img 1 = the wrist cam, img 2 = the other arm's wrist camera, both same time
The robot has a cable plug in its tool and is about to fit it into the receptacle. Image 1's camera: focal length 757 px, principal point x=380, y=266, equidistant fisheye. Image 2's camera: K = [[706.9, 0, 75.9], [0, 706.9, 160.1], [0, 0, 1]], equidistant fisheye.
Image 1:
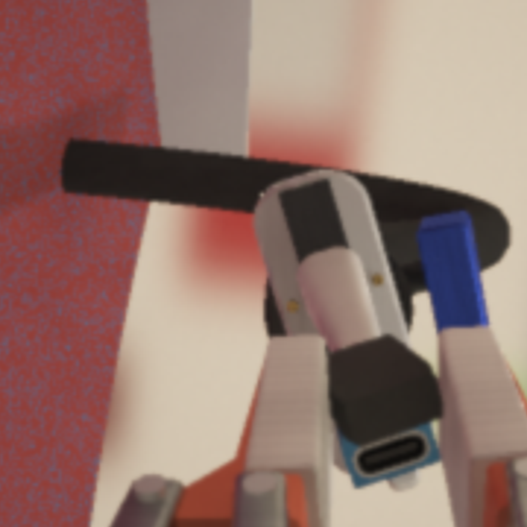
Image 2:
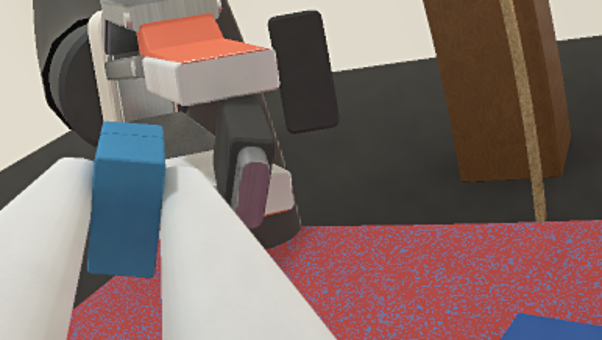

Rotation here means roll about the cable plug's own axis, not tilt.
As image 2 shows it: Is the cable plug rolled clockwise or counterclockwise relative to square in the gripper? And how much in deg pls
13° clockwise
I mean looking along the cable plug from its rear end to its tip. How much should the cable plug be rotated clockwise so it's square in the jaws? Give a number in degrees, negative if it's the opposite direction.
13
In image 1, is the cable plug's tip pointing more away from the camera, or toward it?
away
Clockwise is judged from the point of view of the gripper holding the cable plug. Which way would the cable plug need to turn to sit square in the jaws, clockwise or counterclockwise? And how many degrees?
13° clockwise
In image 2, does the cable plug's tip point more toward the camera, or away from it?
toward
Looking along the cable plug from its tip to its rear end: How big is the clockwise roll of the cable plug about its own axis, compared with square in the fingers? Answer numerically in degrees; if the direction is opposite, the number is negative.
13
